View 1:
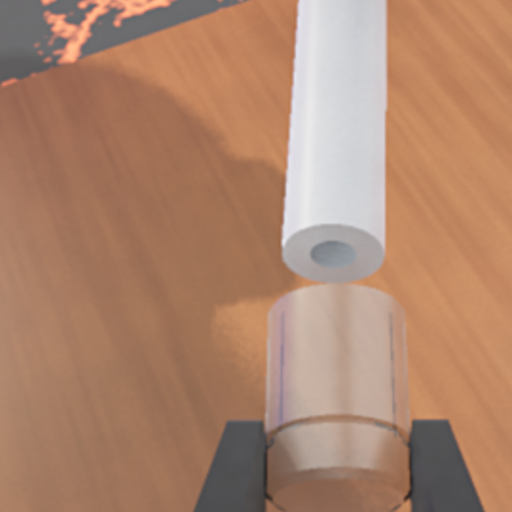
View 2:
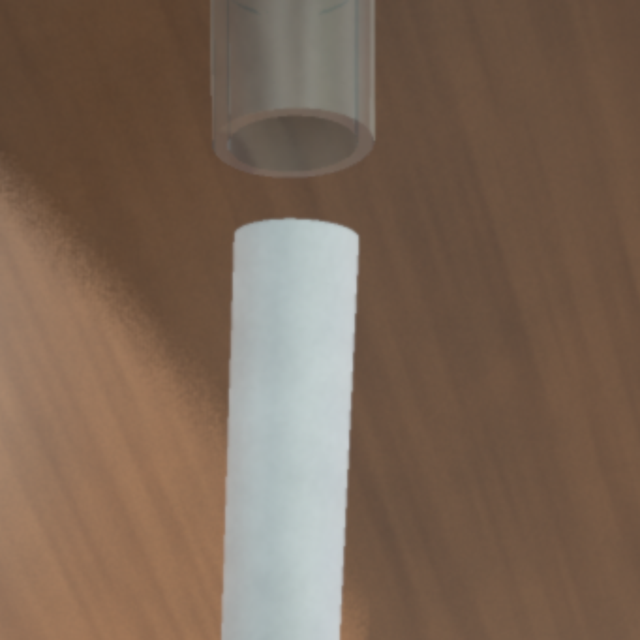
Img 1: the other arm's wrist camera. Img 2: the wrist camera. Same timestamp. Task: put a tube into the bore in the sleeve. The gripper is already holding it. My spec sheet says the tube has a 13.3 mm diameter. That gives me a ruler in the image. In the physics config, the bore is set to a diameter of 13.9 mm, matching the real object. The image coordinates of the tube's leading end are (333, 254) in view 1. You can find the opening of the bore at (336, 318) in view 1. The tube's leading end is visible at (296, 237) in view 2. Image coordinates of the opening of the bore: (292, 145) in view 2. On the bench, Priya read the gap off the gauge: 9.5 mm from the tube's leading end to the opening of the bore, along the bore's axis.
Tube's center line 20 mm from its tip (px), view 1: (337, 138)
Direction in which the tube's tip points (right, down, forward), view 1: [-0.04, 0.86, -0.51]
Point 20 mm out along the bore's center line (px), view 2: (293, 338)
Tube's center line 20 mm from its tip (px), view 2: (288, 428)
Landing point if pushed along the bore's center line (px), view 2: (296, 146)
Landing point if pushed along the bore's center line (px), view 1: (333, 318)

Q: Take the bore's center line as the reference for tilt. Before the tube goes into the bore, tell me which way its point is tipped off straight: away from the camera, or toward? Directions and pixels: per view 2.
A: Toward

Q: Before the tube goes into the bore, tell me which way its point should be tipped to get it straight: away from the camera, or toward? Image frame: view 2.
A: Away

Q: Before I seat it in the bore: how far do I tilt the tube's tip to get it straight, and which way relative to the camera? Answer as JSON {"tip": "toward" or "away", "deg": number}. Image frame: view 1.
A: {"tip": "away", "deg": 3}

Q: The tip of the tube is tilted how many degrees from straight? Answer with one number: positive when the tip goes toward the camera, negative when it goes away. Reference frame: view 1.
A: +3°
